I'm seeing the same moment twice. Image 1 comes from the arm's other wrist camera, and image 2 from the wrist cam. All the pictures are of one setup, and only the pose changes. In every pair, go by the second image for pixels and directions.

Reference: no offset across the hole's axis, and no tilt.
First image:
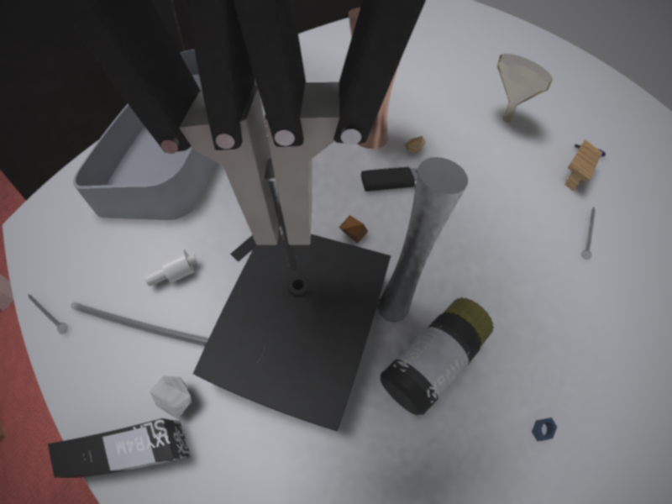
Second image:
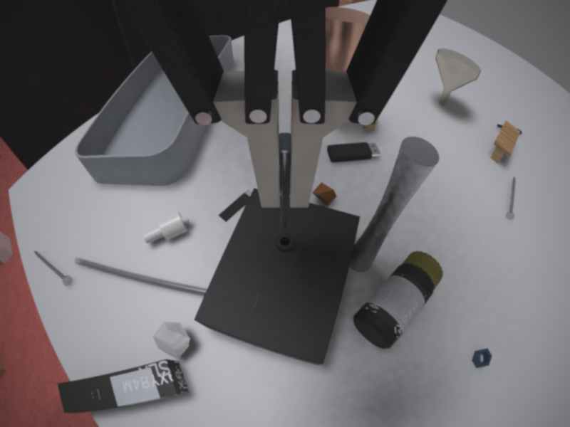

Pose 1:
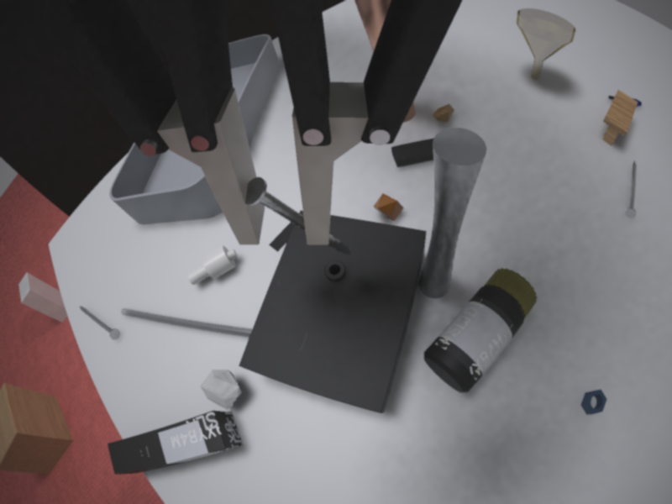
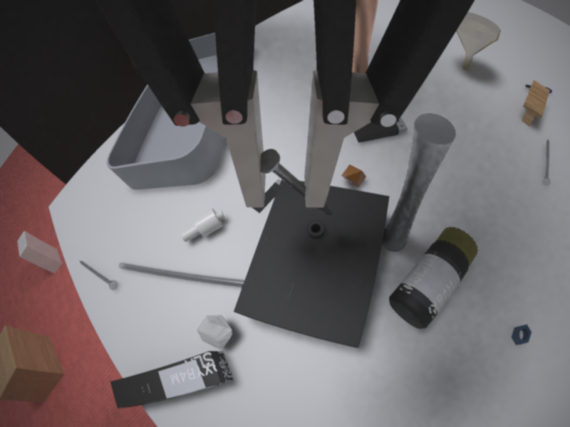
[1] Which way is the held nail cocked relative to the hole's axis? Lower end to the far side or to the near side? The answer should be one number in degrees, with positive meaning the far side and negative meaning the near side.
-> 6
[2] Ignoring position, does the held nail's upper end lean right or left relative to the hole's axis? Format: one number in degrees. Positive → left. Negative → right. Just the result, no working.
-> 19
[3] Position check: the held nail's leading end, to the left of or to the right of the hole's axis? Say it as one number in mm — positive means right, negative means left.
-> 10.1
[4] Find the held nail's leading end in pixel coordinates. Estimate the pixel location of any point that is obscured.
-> (331, 214)
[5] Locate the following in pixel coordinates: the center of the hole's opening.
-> (315, 228)

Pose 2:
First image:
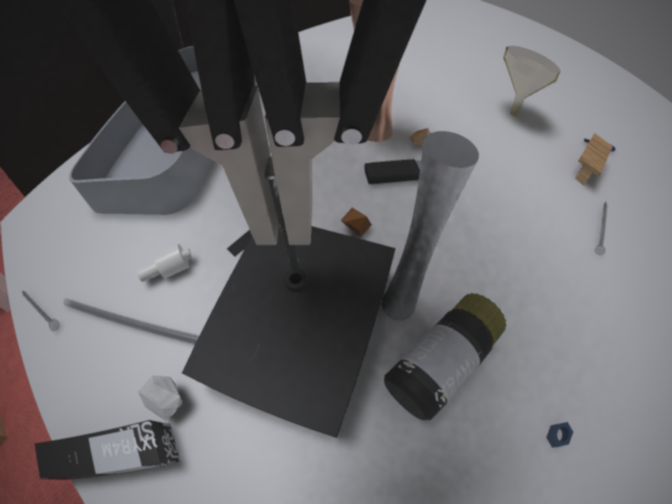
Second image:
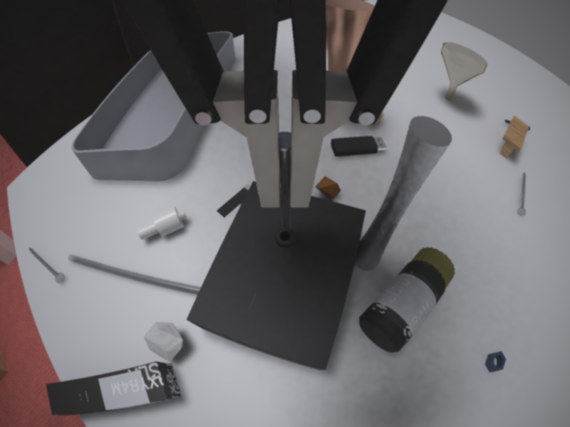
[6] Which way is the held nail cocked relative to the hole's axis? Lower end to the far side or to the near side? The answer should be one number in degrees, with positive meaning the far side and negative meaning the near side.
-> -1
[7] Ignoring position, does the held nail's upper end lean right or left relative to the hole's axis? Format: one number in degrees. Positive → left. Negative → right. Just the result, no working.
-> 0
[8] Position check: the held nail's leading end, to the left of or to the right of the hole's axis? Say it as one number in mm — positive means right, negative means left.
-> 0.8
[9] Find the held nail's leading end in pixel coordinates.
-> (286, 230)
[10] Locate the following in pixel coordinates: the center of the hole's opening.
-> (285, 236)

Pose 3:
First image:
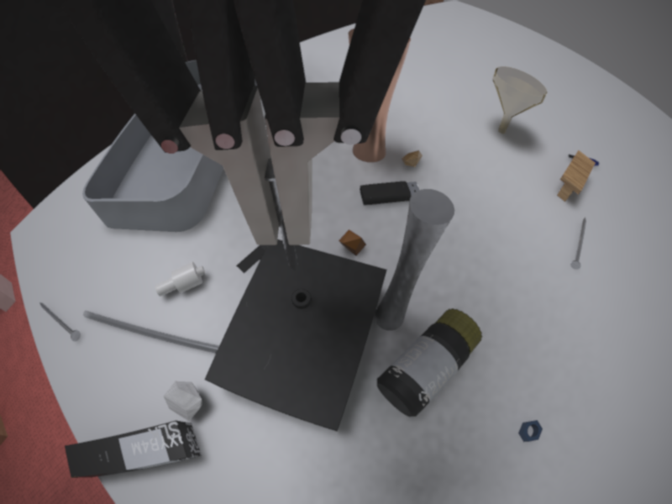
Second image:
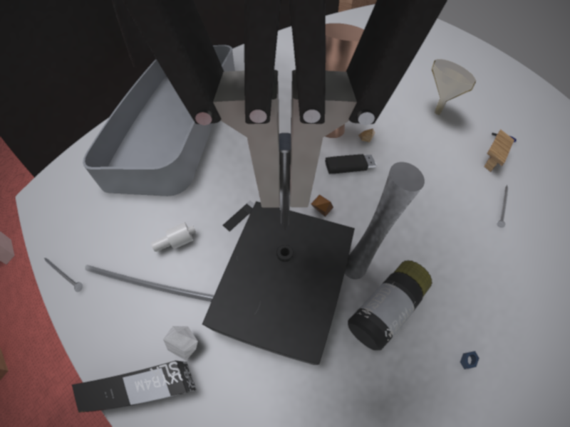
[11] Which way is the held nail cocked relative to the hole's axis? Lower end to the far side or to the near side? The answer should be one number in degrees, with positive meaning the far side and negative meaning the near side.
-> 0
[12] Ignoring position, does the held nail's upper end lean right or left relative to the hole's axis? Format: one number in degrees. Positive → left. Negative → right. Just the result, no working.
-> 0
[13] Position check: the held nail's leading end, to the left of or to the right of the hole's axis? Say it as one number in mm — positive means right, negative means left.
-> 0.0
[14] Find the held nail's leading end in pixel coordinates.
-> (285, 229)
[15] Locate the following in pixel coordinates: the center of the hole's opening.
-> (284, 252)

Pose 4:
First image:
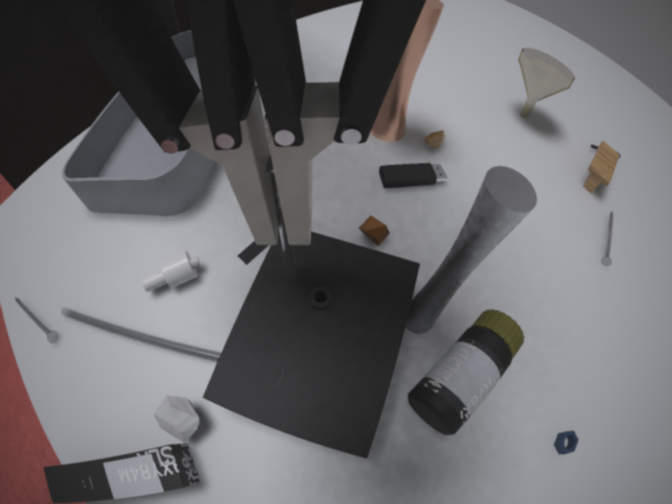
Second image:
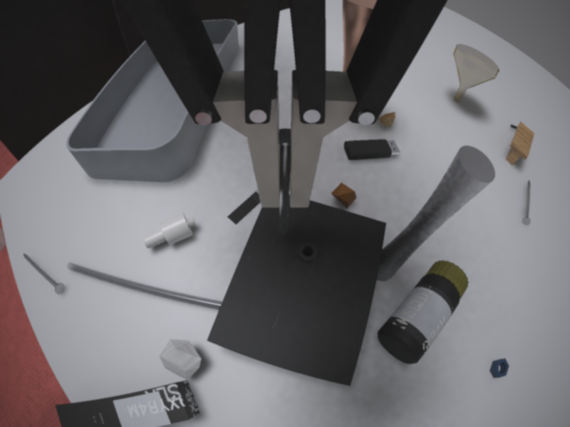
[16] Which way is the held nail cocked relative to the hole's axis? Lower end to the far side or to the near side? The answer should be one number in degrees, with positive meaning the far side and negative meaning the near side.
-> -8
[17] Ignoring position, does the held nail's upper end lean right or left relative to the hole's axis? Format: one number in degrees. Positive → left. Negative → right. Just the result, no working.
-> 2
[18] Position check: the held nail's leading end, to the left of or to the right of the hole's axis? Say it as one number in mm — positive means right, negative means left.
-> -13.8
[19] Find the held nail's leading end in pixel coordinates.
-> (283, 235)
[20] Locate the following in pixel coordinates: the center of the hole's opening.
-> (307, 251)

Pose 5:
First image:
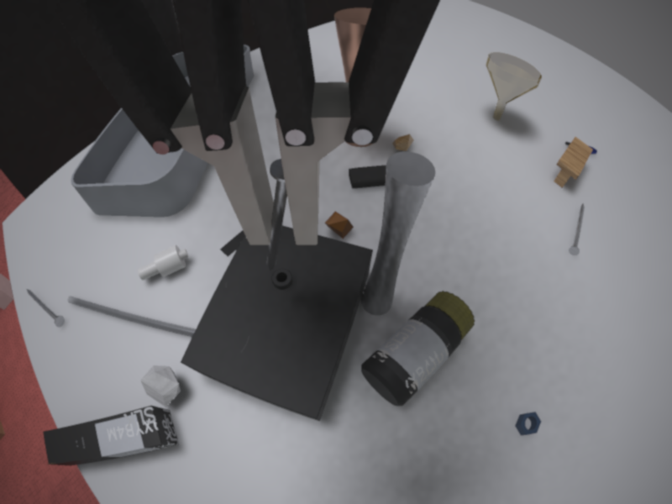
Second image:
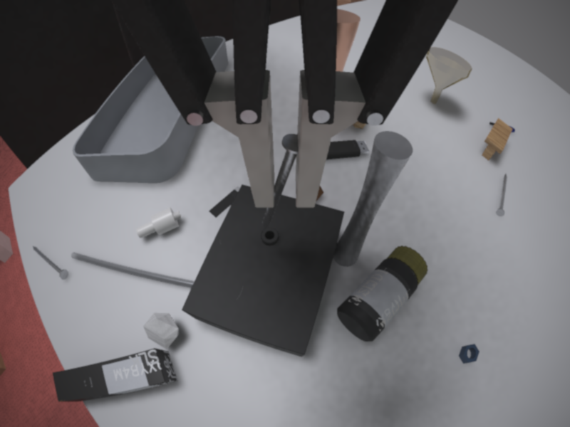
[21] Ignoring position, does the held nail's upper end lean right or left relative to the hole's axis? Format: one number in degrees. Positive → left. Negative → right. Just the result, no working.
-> -13
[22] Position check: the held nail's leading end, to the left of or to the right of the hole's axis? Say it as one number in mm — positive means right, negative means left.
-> -2.8
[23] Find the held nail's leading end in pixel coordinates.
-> (264, 228)
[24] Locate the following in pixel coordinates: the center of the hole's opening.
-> (269, 235)
